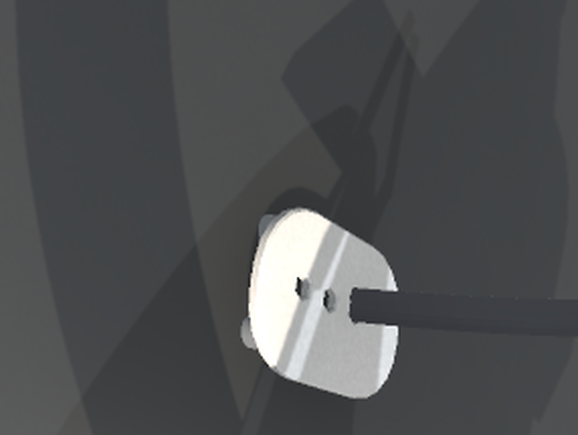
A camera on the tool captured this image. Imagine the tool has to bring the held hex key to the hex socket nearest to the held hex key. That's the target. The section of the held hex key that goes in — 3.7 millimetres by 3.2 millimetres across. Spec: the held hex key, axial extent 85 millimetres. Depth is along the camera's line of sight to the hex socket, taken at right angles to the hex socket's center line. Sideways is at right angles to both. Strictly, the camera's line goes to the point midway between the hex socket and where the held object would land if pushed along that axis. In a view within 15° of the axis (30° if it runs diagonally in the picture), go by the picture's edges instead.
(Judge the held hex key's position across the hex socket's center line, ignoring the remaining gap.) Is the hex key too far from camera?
Yes
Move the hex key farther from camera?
No
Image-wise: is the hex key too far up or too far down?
Too far down
